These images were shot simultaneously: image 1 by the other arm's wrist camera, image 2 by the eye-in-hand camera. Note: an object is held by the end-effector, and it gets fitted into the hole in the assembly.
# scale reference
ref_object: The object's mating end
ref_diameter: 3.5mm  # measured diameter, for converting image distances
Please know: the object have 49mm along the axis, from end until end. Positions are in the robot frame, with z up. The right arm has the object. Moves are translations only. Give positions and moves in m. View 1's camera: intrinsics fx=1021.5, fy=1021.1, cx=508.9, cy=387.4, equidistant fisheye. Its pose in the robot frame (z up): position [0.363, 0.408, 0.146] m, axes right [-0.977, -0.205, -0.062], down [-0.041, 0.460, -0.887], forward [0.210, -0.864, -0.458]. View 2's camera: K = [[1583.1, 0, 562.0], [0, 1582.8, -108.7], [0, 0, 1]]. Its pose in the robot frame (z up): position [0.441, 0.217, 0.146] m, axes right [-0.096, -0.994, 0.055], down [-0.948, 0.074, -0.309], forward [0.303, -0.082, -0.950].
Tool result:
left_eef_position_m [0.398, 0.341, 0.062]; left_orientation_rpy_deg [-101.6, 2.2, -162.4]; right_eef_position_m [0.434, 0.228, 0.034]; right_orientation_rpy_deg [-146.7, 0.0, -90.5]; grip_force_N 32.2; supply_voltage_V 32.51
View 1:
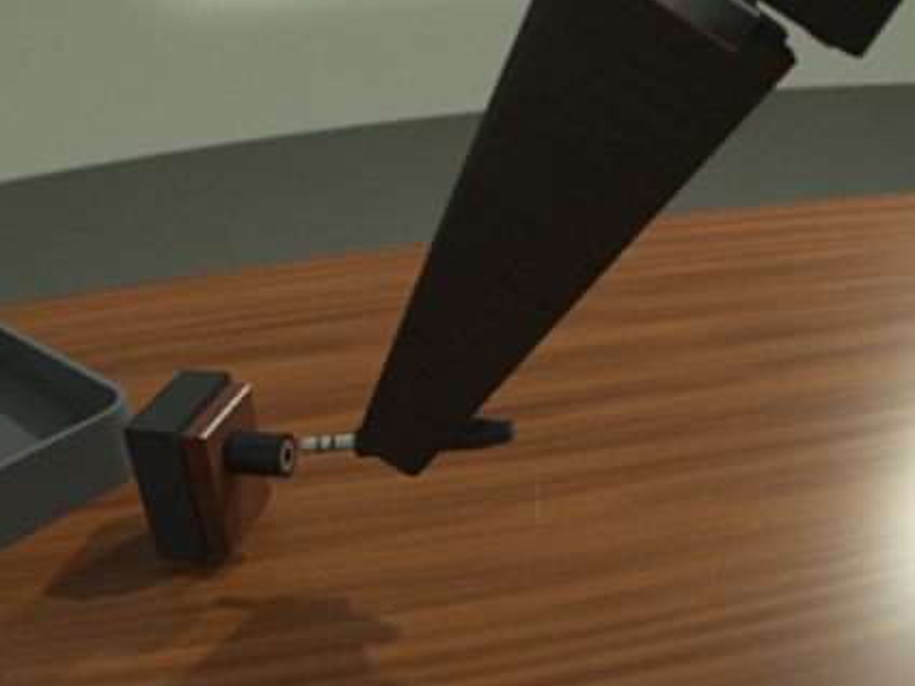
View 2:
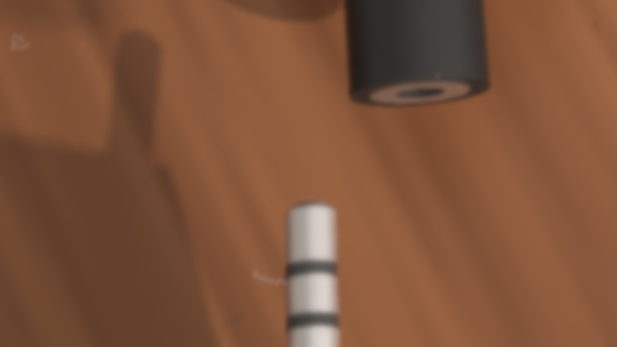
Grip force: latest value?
32.2 N

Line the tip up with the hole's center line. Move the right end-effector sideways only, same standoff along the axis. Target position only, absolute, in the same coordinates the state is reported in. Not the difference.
[0.434, 0.220, 0.026]
